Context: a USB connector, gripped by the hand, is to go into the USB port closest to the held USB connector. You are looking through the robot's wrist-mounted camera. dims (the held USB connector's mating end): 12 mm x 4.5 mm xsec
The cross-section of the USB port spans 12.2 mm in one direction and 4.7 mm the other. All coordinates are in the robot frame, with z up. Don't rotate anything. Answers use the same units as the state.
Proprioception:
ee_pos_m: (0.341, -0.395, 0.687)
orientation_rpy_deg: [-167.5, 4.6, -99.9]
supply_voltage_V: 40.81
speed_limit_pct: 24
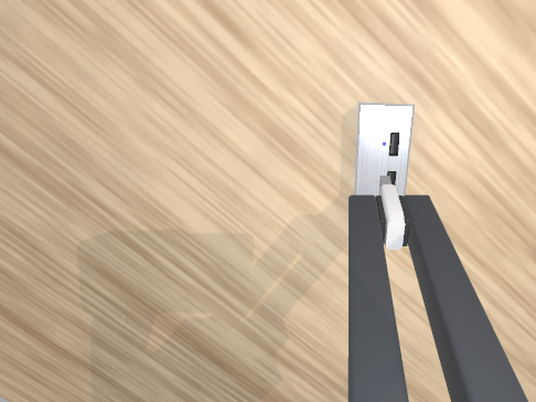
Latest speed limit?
24%
